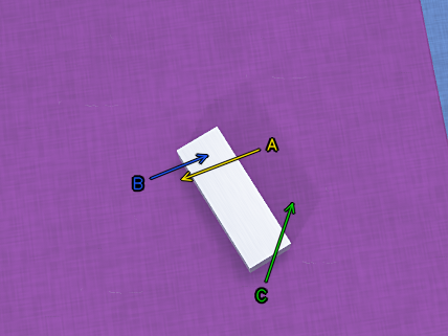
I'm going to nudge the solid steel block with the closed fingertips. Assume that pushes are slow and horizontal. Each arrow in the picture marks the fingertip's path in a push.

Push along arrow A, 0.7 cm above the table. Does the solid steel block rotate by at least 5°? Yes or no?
Yes
